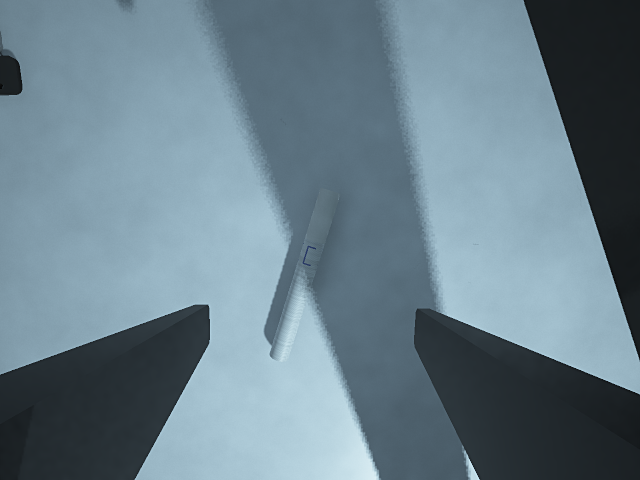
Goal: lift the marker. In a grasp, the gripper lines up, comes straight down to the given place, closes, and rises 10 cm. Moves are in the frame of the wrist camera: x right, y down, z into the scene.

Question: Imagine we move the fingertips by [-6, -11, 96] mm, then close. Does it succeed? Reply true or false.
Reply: false
